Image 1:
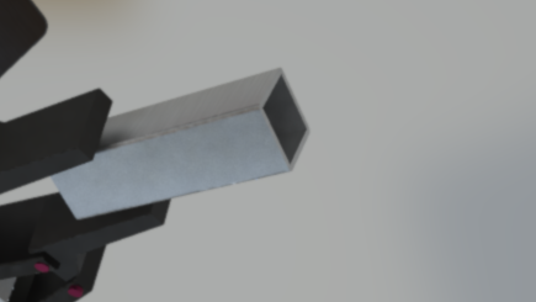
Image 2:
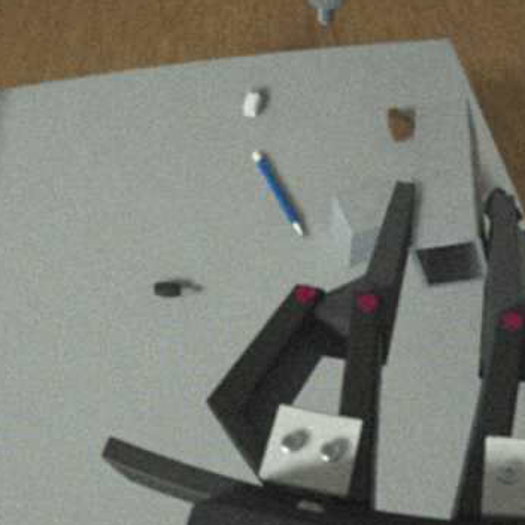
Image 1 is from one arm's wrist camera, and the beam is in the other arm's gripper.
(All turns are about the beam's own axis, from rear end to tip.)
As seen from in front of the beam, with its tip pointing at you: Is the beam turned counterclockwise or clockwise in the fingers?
clockwise
